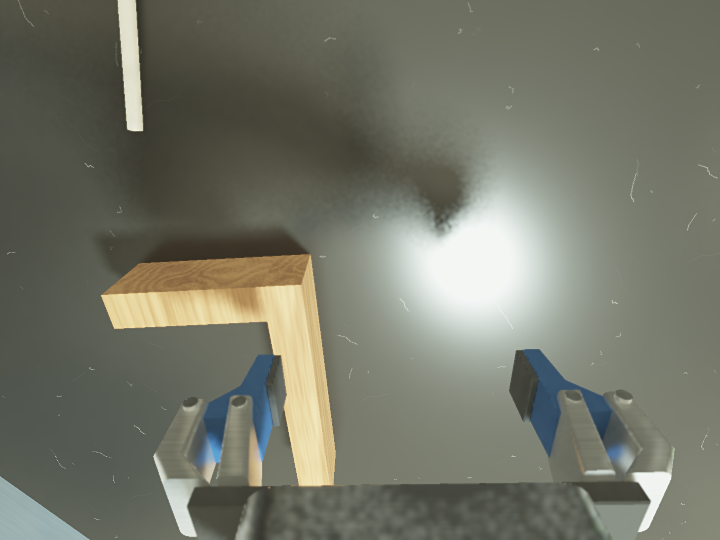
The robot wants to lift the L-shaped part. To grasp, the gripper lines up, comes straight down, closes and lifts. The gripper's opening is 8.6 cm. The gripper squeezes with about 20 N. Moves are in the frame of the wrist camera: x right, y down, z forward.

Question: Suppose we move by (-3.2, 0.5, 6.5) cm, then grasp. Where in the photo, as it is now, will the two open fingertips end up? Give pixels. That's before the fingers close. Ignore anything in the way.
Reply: (248, 352) and (407, 349)

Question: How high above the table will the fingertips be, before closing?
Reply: 1.2 cm

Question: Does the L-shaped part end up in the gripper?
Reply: Yes

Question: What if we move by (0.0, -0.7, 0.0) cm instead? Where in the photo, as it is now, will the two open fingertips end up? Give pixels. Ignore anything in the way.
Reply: (284, 356) and (511, 352)
